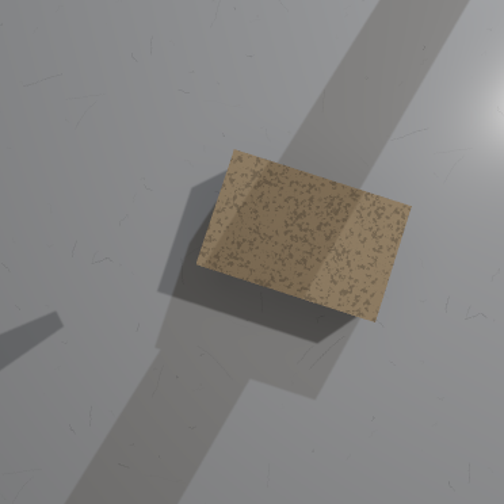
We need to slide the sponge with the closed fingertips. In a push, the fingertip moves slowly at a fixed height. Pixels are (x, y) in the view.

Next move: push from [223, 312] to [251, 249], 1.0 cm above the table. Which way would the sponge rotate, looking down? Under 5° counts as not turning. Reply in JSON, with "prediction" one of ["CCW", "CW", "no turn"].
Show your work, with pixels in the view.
In the view, it goes mostly up.
The center of mass is at [303, 236].
The push's line passes left of the center of mass.
Pushing up, left of the center of mass, turns it clockwise.
Answer: {"prediction": "CW"}
